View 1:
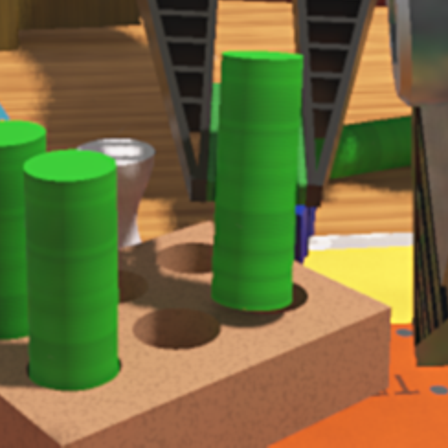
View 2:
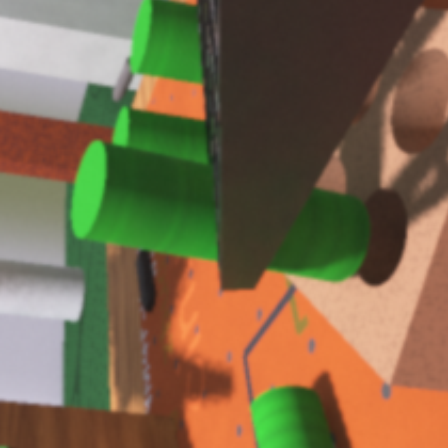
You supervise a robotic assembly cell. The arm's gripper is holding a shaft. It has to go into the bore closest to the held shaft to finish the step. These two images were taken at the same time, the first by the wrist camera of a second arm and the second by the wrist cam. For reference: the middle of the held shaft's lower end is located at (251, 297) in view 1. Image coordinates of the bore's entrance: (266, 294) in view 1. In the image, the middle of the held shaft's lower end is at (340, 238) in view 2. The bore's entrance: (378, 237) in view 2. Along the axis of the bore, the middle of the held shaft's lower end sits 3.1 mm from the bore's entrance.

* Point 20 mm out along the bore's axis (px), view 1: (267, 212)
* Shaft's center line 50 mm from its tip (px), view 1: (261, 72)
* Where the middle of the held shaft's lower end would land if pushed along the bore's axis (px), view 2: (355, 240)
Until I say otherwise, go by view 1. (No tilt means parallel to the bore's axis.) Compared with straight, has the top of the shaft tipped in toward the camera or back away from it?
It has tipped 8 degrees back away from the camera.
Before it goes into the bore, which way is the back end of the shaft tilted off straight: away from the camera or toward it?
The back end is tilted 8° away from the camera.
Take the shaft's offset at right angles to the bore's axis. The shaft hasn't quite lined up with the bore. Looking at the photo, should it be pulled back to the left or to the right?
It should be pulled back to the right.
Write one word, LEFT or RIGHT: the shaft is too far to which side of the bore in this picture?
LEFT
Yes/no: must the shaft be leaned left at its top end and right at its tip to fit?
yes
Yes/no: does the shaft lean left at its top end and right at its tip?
no
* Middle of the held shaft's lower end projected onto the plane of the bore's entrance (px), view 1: (251, 310)
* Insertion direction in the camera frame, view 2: [0.98, 0.13, 0.17]
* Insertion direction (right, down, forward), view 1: [0.00, 0.98, 0.20]
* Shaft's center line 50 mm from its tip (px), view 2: (108, 193)
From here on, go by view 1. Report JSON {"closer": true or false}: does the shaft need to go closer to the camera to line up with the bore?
{"closer": false}
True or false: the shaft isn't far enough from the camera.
True
